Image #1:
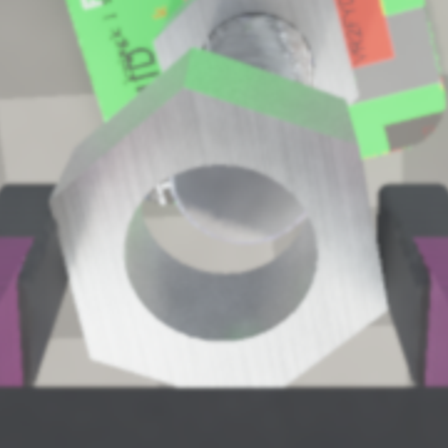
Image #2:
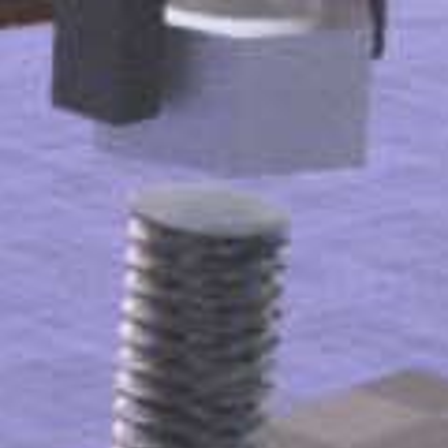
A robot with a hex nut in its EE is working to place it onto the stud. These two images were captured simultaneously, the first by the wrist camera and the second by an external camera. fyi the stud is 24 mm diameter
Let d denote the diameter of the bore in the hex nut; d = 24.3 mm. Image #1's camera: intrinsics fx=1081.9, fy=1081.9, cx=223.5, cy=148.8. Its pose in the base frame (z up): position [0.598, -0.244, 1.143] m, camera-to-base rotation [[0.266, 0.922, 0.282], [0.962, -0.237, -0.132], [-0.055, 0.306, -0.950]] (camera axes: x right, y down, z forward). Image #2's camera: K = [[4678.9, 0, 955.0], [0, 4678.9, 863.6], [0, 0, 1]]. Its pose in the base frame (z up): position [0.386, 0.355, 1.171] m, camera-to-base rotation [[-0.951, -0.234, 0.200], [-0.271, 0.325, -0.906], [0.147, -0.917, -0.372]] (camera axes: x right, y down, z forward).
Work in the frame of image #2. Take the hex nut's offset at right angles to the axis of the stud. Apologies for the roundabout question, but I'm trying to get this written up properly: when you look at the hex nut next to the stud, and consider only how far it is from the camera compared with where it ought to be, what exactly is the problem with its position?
It's too far from the camera

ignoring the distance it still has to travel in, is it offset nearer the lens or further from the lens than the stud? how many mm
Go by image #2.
further from the lens, 2 mm
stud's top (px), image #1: (244, 174)
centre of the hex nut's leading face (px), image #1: (224, 195)
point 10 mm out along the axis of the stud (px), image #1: (241, 197)
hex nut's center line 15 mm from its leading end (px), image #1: (221, 238)
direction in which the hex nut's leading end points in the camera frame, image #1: [0.02, -0.33, 0.94]
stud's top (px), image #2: (211, 203)
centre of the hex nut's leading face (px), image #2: (227, 138)
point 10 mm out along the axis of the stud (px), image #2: (217, 136)
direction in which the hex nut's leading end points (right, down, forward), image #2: [-0.11, 0.91, 0.39]
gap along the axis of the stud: 9 mm
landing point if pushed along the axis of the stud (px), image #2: (222, 200)
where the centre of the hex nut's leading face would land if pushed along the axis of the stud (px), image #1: (227, 174)
